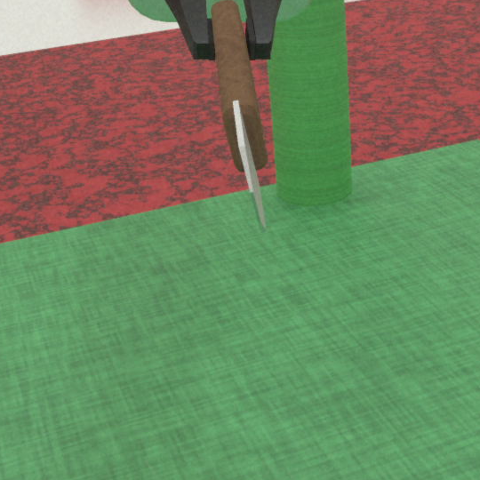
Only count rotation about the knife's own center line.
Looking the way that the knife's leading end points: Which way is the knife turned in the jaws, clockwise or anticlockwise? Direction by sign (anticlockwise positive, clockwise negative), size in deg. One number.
-14

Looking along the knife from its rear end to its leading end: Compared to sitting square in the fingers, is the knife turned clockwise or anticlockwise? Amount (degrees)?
14° clockwise

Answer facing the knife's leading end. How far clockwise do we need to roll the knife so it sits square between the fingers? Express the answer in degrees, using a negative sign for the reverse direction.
14
